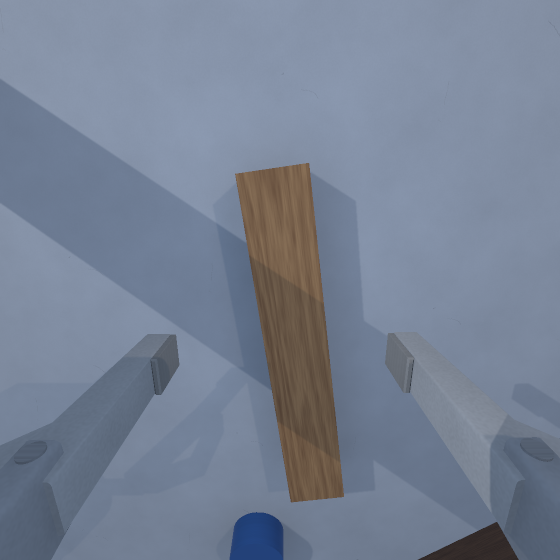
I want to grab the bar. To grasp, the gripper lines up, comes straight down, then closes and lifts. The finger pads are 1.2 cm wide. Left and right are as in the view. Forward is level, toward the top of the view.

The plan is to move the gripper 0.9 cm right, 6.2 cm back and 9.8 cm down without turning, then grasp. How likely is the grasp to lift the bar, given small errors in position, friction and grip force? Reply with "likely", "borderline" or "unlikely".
likely

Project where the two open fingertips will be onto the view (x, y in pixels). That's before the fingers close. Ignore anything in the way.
(243, 358) and (344, 357)

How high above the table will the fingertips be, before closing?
2.1 cm
